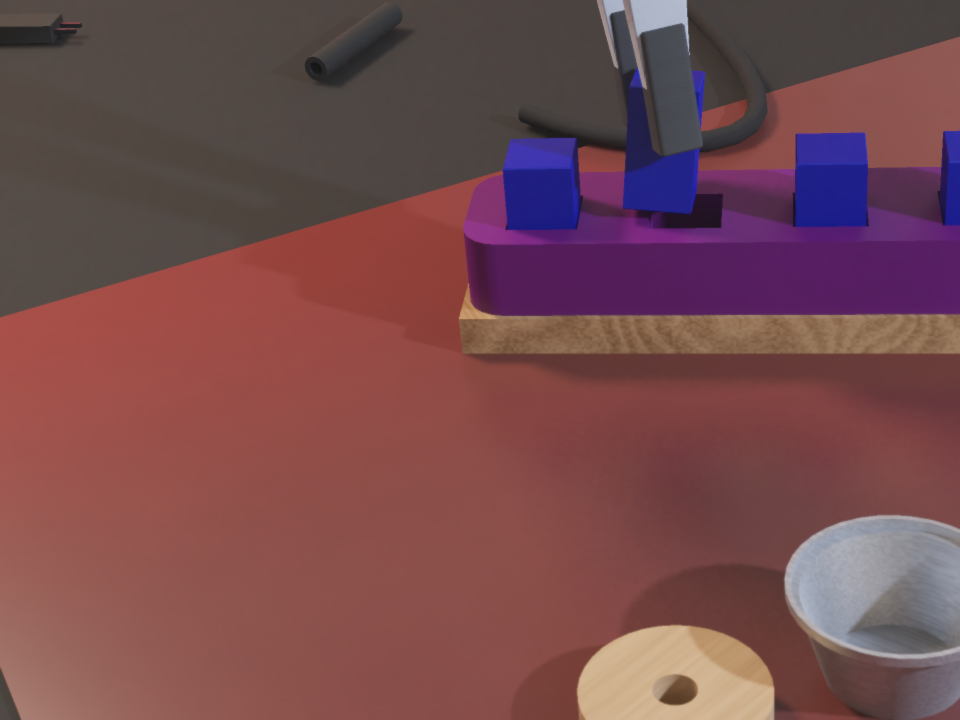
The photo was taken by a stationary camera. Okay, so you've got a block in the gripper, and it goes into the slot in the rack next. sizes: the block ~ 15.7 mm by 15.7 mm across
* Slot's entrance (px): x=685, y=210
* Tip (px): x=659, y=200
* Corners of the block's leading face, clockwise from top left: x=630, y=186, x=696, y=191, x=690, y=214, x=622, y=209
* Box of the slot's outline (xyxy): [647, 193, 722, 228]
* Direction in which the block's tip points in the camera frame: [-0.02, 0.90, 0.43]
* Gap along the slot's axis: 2 mm
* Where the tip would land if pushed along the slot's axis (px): x=660, y=206
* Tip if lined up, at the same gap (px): x=685, y=204
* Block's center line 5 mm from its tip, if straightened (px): x=659, y=181
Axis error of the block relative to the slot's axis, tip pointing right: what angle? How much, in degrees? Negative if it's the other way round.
-5.3
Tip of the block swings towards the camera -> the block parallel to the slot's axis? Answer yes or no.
No
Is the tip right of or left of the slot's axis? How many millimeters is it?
Left, 6 mm
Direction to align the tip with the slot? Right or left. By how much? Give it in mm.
Right, 6 mm
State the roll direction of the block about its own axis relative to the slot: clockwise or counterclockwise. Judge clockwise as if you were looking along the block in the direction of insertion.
Clockwise
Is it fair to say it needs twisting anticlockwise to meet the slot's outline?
Yes
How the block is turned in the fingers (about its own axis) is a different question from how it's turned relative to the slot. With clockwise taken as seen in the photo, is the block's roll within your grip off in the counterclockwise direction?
No
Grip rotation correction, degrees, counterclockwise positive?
+21.0°
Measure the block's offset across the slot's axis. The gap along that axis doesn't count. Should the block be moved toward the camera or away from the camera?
toward the camera
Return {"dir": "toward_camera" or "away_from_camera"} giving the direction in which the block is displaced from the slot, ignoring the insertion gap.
{"dir": "away_from_camera"}
